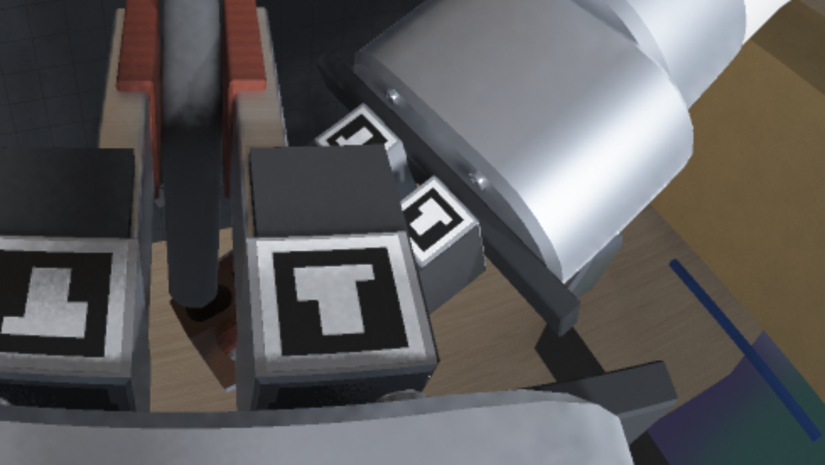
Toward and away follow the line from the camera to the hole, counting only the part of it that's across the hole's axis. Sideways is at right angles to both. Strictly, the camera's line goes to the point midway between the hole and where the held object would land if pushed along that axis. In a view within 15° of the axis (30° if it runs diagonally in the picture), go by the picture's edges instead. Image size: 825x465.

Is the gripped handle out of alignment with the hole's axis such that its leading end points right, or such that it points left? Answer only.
Left
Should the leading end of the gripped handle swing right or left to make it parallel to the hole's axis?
Right
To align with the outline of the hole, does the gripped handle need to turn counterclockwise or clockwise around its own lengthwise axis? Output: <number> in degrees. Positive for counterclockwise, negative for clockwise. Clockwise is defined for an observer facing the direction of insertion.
29
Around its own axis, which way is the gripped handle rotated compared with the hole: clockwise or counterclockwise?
Clockwise
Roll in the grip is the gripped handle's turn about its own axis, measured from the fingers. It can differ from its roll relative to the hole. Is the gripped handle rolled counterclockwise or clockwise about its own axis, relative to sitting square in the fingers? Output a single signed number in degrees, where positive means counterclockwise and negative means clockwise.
-5
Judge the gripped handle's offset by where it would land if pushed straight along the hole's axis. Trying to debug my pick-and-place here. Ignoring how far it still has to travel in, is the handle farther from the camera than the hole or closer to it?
Closer
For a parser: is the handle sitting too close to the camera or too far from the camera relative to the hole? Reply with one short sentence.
It is too close to the camera.
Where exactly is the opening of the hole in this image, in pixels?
(208, 303)
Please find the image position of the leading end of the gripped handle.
(192, 300)
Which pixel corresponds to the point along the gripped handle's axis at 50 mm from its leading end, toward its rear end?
(192, 146)
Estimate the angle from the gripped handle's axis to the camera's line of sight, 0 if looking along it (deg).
32°
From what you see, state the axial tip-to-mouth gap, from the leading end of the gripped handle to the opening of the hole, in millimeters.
10 mm
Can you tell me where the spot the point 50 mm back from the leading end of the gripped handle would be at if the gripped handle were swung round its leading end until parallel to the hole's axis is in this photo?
(116, 169)
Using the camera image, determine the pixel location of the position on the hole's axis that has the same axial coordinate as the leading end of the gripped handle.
(198, 285)
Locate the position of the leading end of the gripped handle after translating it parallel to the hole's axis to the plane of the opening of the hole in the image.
(203, 317)
